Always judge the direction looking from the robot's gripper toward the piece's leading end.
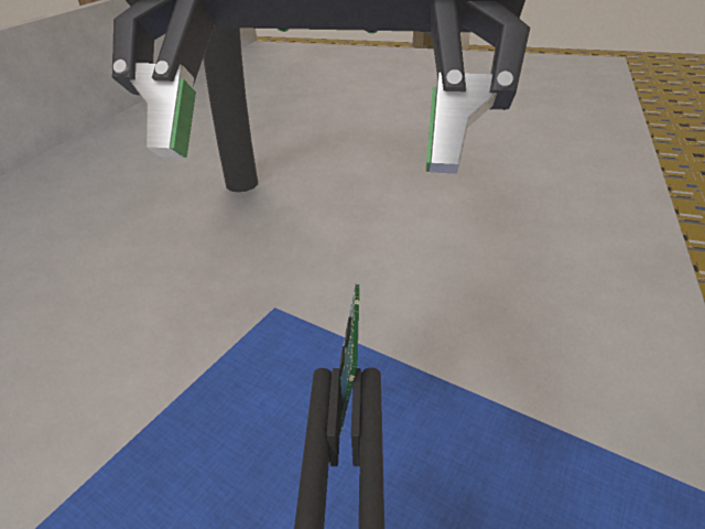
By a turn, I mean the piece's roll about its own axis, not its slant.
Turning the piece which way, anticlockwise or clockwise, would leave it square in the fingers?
Anticlockwise
